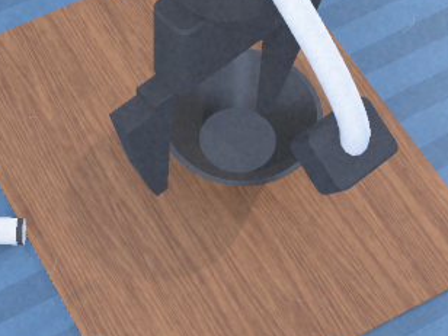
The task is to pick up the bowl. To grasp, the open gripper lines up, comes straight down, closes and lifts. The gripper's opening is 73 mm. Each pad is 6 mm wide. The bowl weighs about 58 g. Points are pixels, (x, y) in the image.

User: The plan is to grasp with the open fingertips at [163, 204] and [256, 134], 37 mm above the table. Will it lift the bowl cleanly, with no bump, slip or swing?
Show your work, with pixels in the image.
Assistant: Way in: clear.
Between the pads: nothing. They close 5 mm short of it.
Answer: No
